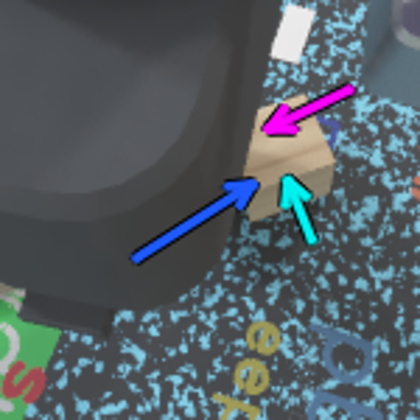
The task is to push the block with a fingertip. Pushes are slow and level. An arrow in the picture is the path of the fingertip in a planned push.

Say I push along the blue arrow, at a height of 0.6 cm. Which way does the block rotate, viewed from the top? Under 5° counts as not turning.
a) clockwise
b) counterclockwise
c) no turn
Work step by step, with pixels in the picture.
The push goes from [136, 258] to [252, 184].
In the picture, it goes mostly right.
The center of mass is at [277, 158]. Projected to the push's height, it's at [277, 168].
The push's line passes through the center of mass.
Pushing right, through the center of mass, slides it with almost no turn.
Answer: c
